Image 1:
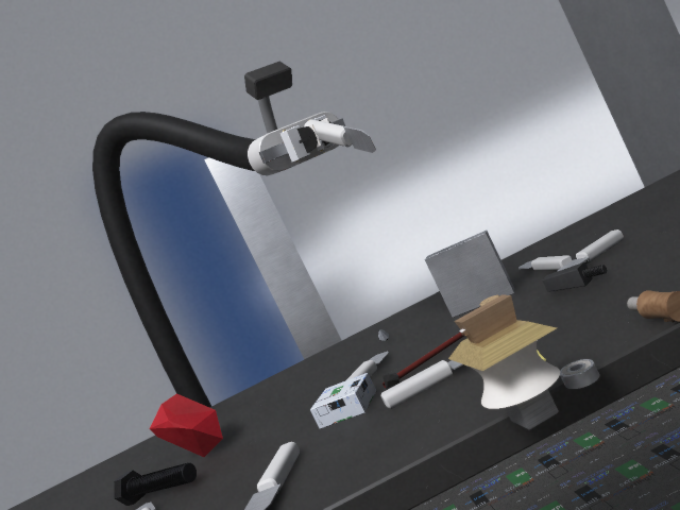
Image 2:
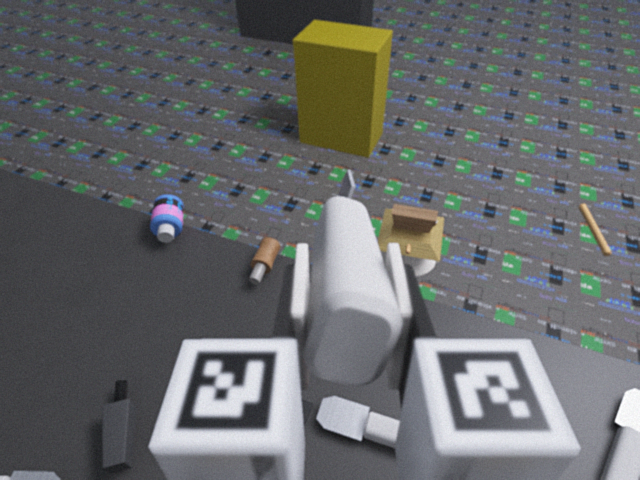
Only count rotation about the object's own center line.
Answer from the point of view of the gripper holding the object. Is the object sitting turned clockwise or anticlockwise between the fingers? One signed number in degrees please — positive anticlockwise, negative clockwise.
-18
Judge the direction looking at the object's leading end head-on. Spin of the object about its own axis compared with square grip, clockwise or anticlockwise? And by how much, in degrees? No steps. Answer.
18 degrees anticlockwise
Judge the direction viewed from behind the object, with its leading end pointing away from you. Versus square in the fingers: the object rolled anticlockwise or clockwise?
clockwise
